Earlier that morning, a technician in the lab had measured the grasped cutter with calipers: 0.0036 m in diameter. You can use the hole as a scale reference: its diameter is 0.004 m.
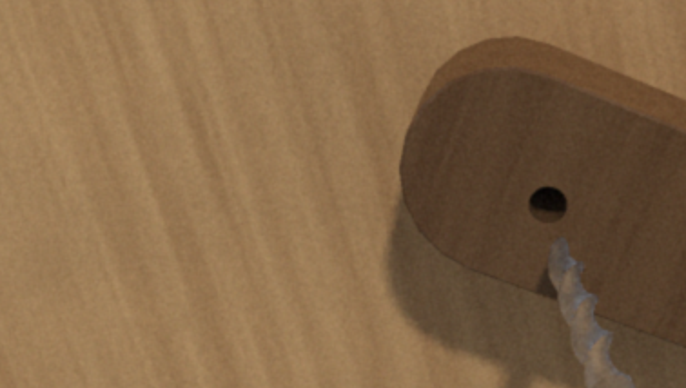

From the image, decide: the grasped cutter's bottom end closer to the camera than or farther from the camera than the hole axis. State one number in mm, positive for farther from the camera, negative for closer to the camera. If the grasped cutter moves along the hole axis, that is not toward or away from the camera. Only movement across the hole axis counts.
3.8
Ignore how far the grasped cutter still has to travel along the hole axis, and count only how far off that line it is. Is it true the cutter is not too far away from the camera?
No
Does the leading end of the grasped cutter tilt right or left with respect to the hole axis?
left
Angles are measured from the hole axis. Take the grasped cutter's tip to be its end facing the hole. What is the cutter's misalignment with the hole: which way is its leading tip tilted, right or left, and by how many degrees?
Left, 6 degrees
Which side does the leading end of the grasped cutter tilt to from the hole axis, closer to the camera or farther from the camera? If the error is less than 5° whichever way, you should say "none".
none
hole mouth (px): (548, 204)
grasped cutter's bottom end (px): (560, 253)
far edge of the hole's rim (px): (548, 223)
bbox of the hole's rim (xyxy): [528, 186, 567, 223]
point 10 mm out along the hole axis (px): (547, 235)
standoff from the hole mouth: 4.4 mm
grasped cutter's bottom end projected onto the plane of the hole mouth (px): (560, 239)
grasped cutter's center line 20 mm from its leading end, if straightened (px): (562, 329)
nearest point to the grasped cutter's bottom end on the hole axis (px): (548, 217)
